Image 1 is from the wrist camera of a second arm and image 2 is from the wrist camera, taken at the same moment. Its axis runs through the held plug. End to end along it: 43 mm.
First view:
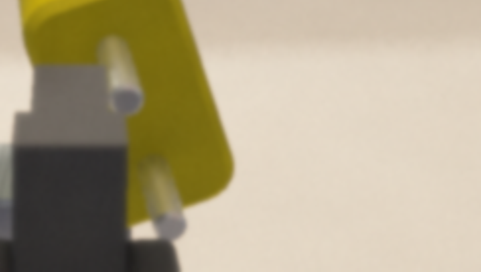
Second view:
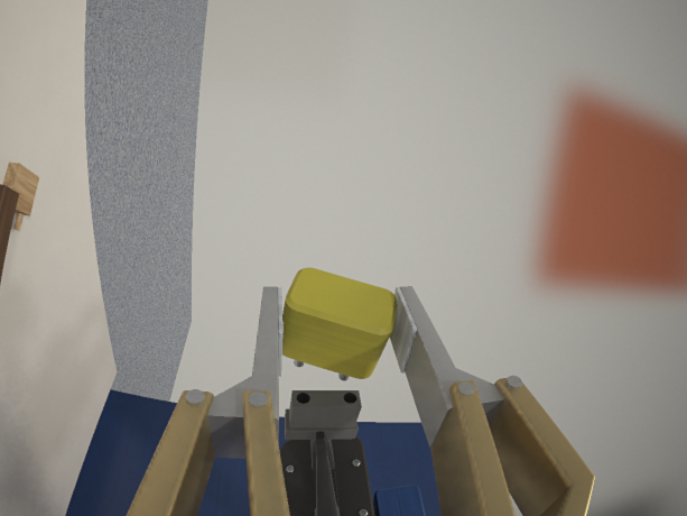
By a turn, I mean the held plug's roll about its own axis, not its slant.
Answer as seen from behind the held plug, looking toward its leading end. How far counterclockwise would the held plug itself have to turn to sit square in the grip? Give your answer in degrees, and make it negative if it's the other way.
+19

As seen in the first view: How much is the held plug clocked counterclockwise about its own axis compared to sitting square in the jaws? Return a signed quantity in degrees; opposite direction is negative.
+19

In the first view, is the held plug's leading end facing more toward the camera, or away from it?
toward
